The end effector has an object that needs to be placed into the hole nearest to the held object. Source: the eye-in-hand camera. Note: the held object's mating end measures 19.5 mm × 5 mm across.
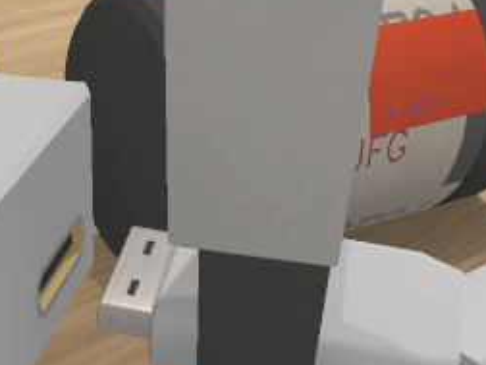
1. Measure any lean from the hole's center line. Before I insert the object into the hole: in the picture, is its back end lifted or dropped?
Dropped

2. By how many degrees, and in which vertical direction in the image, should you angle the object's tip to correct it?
3° down

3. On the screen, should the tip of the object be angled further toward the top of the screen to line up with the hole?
No
